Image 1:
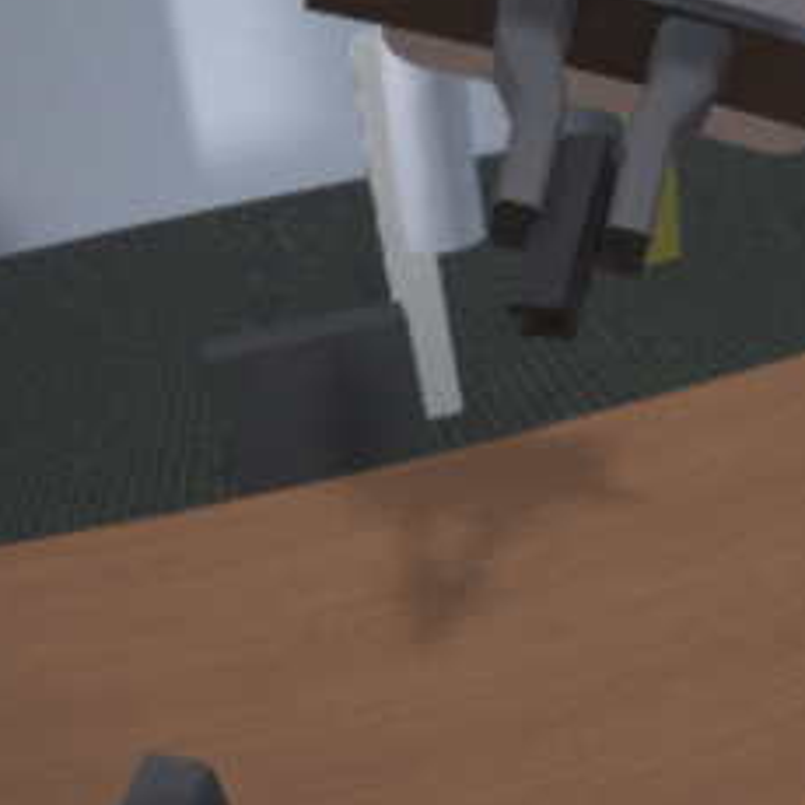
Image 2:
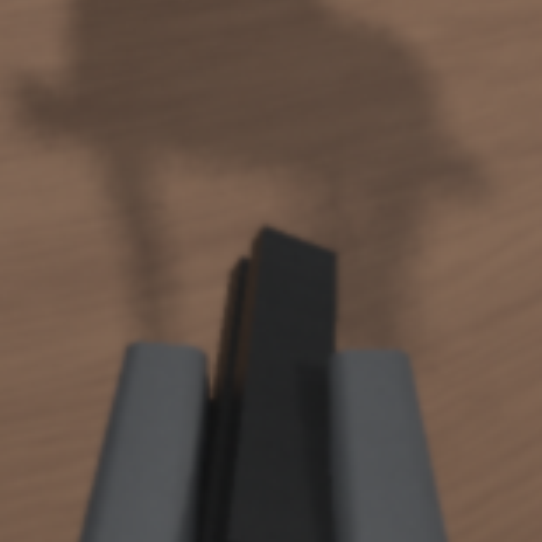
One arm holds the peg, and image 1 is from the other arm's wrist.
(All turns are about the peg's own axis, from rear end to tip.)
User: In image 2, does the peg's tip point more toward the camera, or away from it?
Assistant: Away
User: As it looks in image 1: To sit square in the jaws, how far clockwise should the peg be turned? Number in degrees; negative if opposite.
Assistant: 25
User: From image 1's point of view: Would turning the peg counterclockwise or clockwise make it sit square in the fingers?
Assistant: Clockwise
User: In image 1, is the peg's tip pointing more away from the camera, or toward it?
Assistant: Toward
